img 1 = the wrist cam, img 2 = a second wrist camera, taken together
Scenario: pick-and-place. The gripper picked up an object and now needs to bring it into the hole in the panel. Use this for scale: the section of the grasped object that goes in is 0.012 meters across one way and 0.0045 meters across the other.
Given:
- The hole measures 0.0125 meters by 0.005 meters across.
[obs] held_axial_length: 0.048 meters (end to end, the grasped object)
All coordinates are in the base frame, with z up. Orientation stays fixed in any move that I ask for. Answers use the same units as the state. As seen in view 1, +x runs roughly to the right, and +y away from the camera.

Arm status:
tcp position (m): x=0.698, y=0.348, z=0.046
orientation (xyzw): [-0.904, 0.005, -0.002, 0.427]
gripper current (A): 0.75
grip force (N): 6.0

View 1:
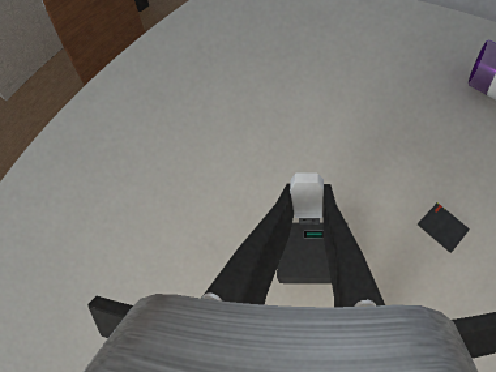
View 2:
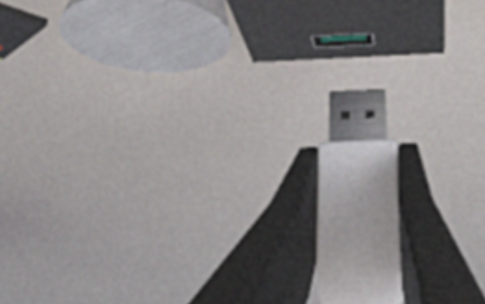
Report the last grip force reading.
6.0 N
